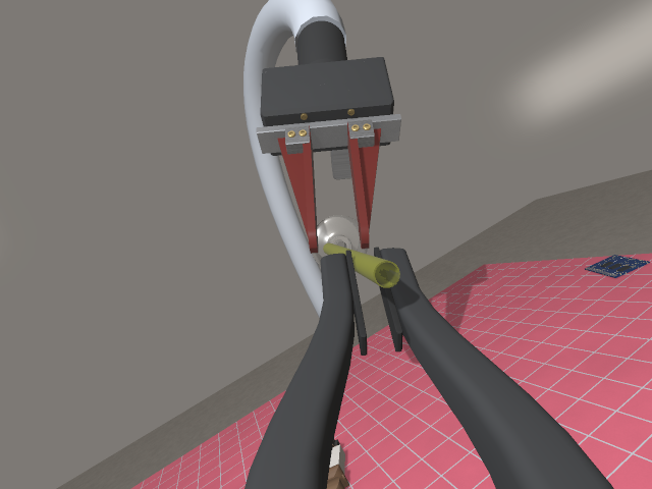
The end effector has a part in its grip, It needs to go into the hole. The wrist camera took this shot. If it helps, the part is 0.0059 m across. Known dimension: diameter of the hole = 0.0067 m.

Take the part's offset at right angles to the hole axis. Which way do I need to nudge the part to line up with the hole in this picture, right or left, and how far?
Right, 7 mm
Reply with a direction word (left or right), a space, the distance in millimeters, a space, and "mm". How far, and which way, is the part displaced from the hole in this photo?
left 7 mm
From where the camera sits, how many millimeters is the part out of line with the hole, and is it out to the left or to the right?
7 mm, to the left
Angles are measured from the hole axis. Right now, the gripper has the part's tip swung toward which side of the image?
Left
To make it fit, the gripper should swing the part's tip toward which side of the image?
Right
